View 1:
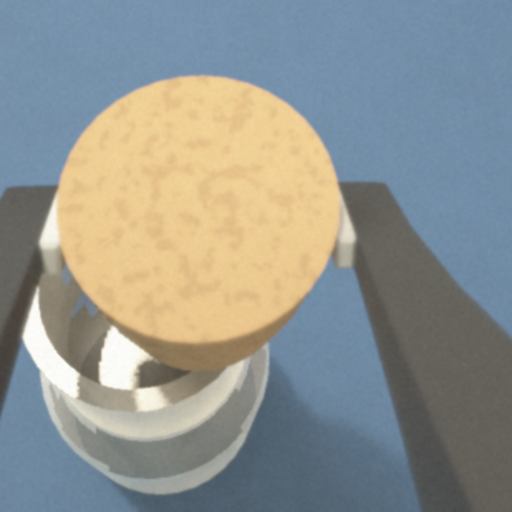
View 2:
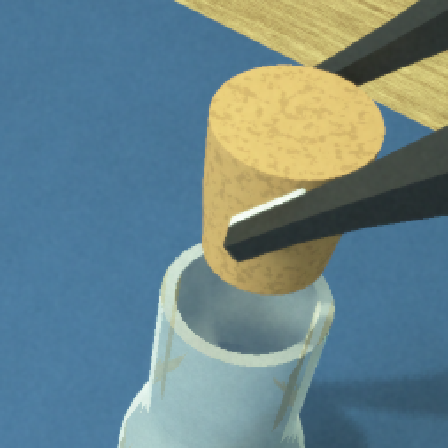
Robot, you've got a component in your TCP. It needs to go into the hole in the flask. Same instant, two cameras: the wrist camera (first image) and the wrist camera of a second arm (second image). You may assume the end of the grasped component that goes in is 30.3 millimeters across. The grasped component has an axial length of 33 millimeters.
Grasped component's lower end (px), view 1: (203, 278)
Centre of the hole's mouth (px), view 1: (139, 285)
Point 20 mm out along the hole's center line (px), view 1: (130, 244)
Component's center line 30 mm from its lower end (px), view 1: (200, 207)
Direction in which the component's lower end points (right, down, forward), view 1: [-0.08, 0.46, 0.88]
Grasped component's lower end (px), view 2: (264, 247)
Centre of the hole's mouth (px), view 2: (247, 298)
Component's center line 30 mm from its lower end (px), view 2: (293, 131)
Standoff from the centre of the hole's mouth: 5.9 mm
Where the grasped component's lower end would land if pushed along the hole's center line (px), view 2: (259, 267)
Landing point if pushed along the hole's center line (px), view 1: (202, 288)
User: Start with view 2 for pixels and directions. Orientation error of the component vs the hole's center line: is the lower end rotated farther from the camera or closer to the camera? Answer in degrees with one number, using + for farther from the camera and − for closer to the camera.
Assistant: 0.7
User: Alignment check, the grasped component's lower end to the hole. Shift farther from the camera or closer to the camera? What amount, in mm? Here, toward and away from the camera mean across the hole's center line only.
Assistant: Closer, 9.6 mm
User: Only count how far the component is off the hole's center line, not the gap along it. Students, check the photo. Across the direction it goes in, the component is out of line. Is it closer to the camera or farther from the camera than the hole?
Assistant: Farther
